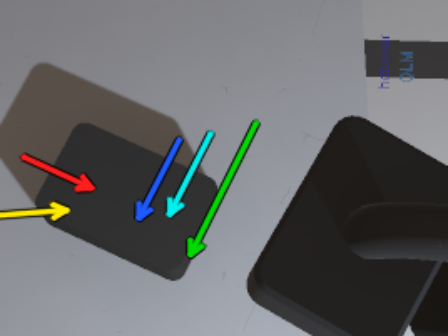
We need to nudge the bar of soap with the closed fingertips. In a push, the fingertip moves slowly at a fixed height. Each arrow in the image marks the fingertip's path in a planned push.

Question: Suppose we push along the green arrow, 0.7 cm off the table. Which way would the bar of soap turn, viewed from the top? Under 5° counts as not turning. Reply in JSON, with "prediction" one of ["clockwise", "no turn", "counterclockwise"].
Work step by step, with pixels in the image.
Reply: The push goes from [256, 123] to [190, 254].
In the image, it goes mostly down.
The center of mass is at [129, 201]. Projected to the push's height, it's at [130, 205].
The push's line passes right of the center of mass.
Pushing down, right of the center of mass, turns it clockwise.
Answer: {"prediction": "clockwise"}
